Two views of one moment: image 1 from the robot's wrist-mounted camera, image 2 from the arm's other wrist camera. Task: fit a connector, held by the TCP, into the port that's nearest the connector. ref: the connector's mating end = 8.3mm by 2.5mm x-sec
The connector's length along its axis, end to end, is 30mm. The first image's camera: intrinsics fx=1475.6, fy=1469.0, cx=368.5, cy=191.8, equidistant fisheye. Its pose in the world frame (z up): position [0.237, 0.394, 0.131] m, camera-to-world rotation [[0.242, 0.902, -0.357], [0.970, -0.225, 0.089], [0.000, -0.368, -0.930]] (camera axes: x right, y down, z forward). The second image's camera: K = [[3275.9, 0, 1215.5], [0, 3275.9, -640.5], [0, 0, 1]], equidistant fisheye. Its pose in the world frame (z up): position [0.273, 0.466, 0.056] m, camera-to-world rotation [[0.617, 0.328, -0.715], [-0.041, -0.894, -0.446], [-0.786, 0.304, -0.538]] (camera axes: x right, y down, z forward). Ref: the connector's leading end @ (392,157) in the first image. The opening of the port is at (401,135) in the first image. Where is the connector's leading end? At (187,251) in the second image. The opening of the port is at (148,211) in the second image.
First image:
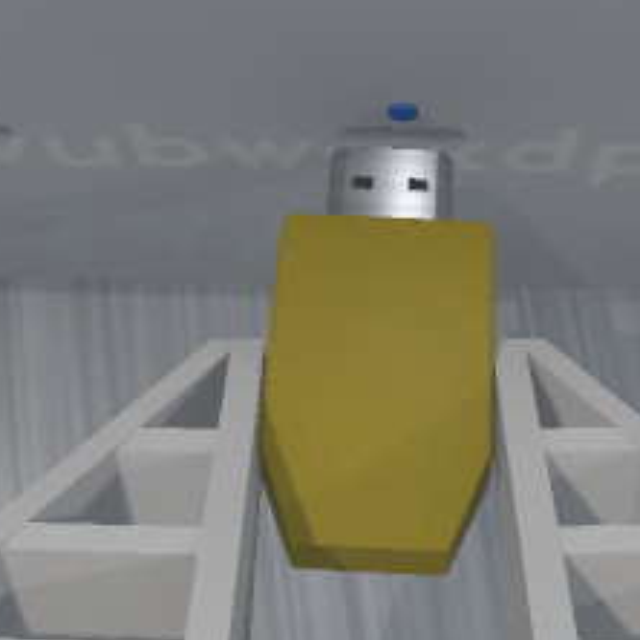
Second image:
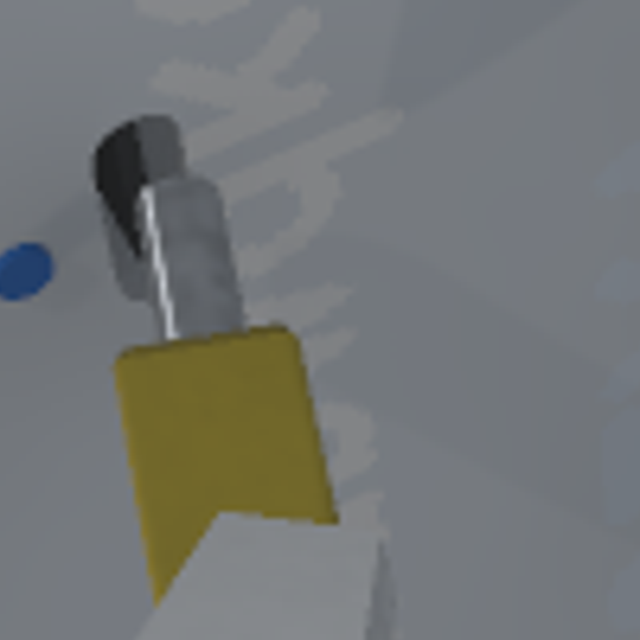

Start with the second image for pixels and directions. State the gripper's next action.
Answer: Swing the connector's tail end 18 deg to the right, pivoting on its tip. Shift the connector 0.7 mm toward the viewer. Then slide it straight in.
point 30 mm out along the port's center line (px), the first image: (397,580)
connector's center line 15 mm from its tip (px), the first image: (381,342)
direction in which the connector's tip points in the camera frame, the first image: [0.05, -0.77, 0.63]
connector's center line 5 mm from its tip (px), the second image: (214,395)
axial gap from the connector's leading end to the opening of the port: 1.4 mm
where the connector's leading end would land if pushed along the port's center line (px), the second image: (167,217)
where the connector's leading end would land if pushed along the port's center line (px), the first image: (392,138)
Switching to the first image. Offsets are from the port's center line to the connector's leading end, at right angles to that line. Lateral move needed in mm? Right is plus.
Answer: 0.6 mm
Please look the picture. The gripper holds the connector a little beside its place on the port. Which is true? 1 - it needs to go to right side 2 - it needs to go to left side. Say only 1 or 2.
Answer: 1
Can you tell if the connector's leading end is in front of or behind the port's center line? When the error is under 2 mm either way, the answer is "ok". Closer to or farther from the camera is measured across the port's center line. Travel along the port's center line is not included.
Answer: ok
